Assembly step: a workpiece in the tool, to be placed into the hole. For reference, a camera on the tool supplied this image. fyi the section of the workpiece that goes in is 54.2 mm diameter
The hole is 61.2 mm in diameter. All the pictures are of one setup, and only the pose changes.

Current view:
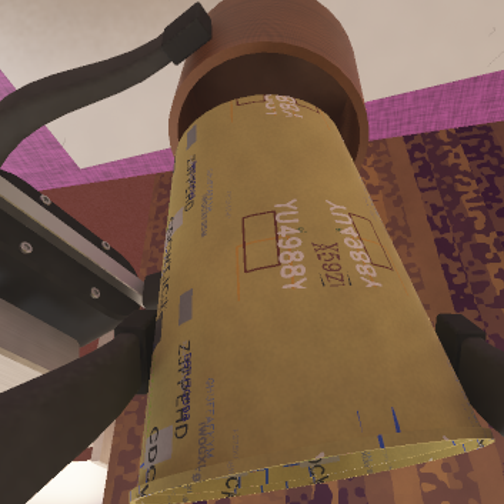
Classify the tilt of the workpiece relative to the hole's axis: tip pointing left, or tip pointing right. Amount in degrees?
10 degrees left
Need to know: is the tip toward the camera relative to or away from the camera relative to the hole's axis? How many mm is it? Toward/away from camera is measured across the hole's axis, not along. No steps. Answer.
0.4 mm away
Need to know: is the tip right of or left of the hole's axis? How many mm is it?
2.7 mm left
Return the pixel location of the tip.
[259, 164]
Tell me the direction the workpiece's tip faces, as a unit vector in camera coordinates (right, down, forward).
[-0.15, -0.88, 0.44]
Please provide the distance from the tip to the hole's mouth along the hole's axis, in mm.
10.3

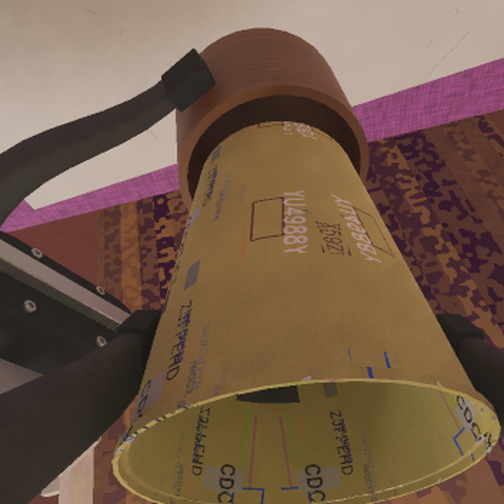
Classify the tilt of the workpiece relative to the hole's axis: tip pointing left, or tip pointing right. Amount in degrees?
5 degrees right
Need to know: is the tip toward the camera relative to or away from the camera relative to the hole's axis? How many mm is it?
2.8 mm away
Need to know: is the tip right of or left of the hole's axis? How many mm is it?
0.7 mm left
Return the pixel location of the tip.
[277, 192]
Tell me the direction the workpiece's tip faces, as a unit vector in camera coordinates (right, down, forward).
[-0.08, -0.77, 0.63]
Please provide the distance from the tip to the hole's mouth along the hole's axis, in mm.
3.3

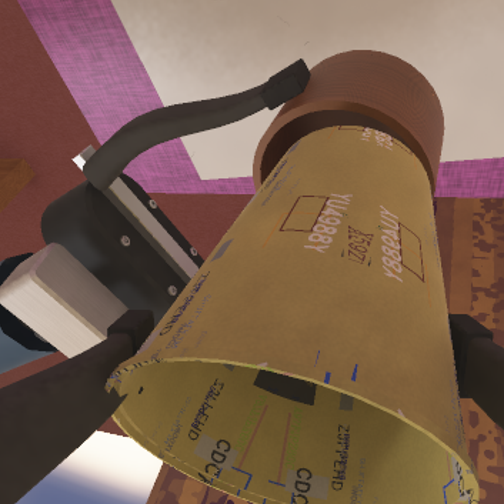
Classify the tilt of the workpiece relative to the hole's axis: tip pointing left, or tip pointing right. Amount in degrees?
3 degrees left
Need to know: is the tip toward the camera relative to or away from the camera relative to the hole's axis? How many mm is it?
3.9 mm toward
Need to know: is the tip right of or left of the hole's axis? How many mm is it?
4.6 mm right
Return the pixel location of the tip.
[349, 197]
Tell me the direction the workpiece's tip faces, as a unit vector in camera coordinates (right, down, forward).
[0.26, -0.74, 0.62]
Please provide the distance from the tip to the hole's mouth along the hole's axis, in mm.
6.6

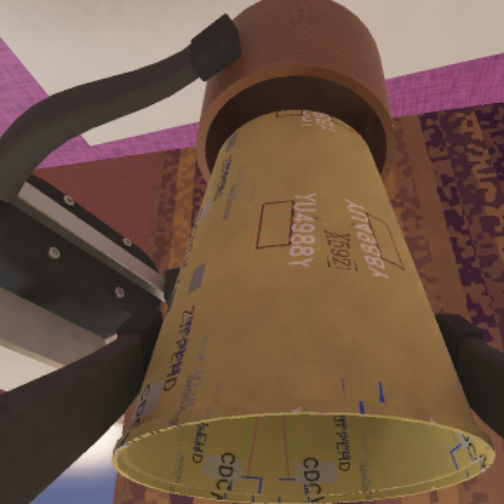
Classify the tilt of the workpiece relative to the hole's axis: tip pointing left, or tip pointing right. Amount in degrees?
1 degree left
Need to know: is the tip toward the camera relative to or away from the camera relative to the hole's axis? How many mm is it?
4.2 mm away
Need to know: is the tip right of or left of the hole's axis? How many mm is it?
0.5 mm left
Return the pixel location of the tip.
[294, 180]
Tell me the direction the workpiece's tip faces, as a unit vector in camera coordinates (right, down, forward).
[0.00, -0.82, 0.57]
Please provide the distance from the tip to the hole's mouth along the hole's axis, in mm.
5.1

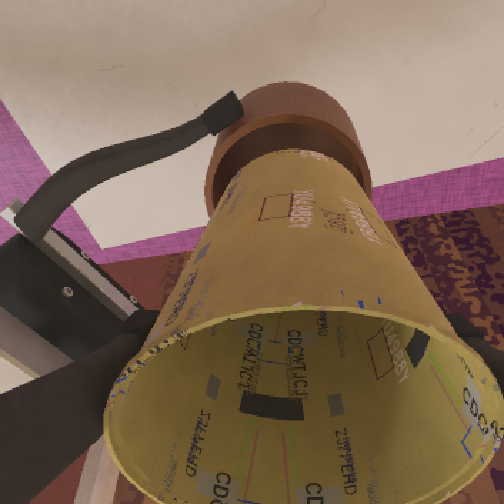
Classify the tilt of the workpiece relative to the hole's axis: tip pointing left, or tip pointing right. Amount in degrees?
0 degrees
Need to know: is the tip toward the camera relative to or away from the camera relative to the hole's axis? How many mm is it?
0.3 mm toward
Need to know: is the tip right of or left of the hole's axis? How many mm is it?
1.7 mm right
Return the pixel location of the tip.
[293, 219]
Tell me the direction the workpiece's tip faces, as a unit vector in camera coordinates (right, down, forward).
[0.00, -0.63, 0.78]
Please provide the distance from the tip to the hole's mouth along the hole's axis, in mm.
16.8

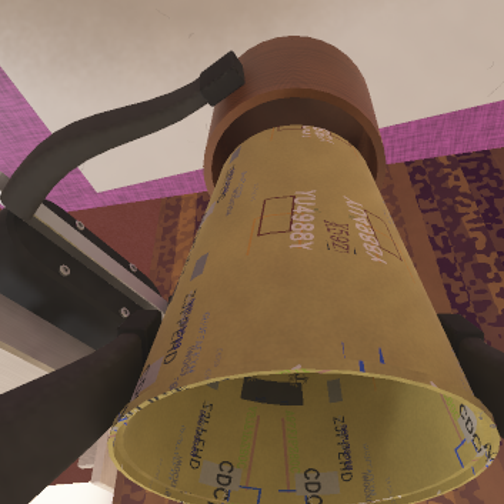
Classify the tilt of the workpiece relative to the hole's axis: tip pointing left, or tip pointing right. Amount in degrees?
0 degrees
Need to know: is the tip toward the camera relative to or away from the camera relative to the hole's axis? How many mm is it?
0.0 mm
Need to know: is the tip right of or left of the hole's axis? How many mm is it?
0.0 mm
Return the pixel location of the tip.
[294, 195]
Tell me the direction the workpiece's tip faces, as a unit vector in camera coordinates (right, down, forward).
[0.00, -0.75, 0.66]
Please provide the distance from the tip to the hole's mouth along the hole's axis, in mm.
11.0

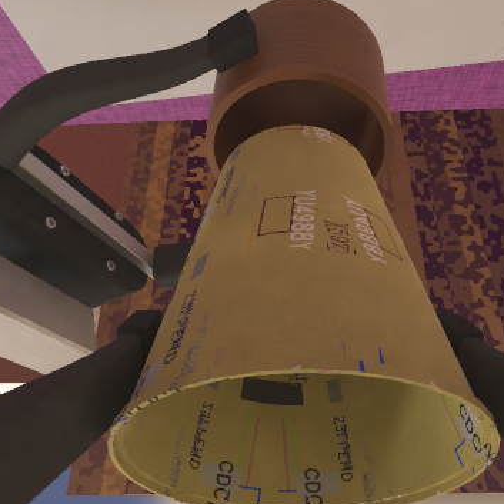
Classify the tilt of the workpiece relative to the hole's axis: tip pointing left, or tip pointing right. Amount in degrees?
2 degrees left
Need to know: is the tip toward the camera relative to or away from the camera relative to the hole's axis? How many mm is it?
5.4 mm away
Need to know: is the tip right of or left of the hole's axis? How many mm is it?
1.1 mm left
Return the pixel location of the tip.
[294, 195]
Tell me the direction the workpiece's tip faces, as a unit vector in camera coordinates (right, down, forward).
[0.00, -0.75, 0.66]
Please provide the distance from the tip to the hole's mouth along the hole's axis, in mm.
13.8
